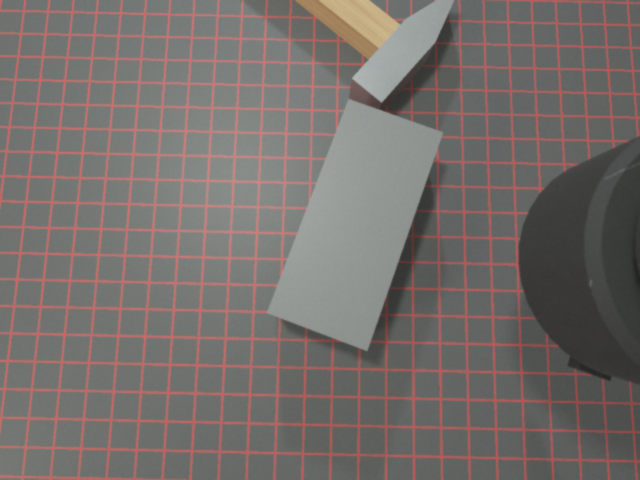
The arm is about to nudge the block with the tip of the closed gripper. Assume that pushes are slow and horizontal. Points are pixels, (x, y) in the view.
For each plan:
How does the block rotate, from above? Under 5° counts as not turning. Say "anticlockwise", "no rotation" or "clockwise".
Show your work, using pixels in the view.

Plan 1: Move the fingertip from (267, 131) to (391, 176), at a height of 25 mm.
Center of mass: (354, 225)
Looking along the push, its line passes 35 mm left of the center of mass.
Pushing on the left turns it clockwise.
Answer: clockwise
